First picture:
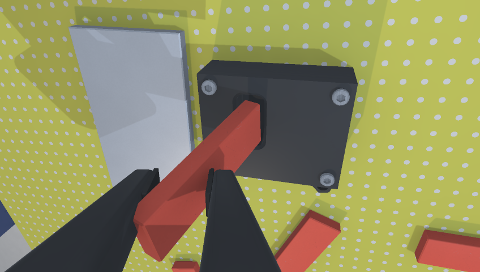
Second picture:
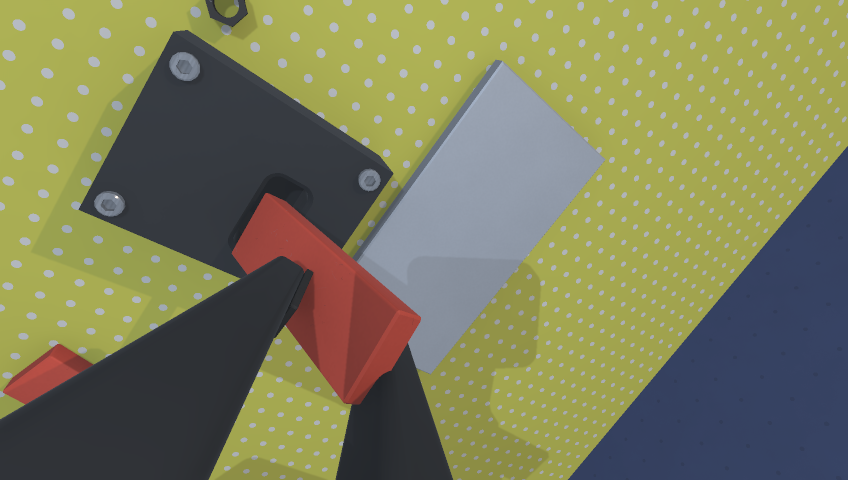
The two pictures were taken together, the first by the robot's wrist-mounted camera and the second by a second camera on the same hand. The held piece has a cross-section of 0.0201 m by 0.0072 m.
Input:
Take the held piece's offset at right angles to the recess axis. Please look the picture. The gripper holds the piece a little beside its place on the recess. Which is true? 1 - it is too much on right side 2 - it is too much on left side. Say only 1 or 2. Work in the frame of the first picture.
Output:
1

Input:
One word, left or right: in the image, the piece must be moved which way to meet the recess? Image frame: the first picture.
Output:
left

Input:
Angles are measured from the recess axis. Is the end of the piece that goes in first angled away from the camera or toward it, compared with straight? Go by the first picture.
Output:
toward

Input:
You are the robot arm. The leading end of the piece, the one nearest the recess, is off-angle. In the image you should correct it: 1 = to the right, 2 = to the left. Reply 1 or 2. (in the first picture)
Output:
2

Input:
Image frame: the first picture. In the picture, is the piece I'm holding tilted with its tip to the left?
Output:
No

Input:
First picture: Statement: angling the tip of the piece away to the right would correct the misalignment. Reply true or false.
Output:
false

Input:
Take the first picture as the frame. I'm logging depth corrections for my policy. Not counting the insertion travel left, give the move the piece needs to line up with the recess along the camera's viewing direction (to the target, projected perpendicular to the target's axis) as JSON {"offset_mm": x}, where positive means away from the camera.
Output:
{"offset_mm": 3.2}
